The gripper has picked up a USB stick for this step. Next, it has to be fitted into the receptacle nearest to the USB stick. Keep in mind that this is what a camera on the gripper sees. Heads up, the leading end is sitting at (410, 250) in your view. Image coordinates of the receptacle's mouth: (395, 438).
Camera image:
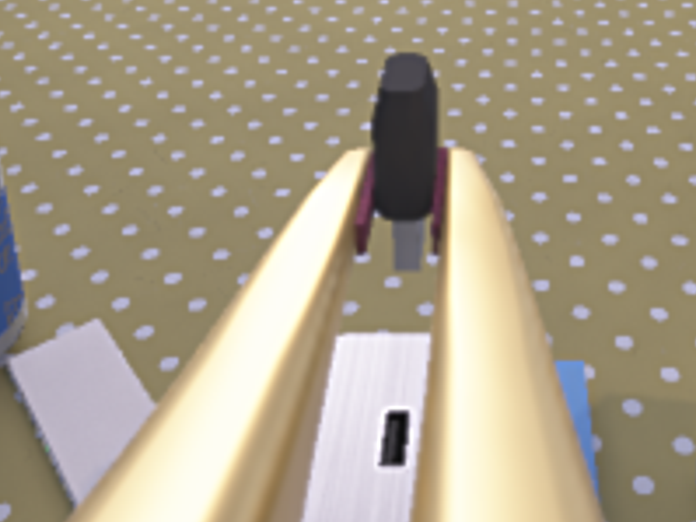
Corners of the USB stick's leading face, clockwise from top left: (400, 228), (426, 228), (420, 273), (393, 273)
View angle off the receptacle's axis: 43 degrees
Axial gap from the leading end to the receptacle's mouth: 42.1 mm
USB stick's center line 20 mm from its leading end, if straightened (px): (407, 148)
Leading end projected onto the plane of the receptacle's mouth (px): (416, 440)
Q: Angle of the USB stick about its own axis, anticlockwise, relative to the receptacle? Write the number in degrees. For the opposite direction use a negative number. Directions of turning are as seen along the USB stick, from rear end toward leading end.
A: 0
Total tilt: 0 degrees
